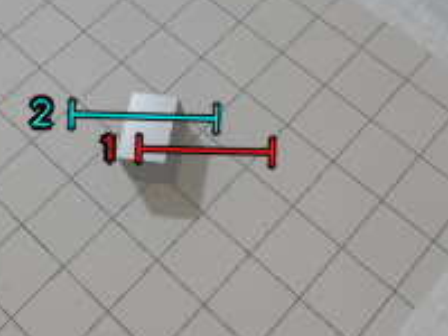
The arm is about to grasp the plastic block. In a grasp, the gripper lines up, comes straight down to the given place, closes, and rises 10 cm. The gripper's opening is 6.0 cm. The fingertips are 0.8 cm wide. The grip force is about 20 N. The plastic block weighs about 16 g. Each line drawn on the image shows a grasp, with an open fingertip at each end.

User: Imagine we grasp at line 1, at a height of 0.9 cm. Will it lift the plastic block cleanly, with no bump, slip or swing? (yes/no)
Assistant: no
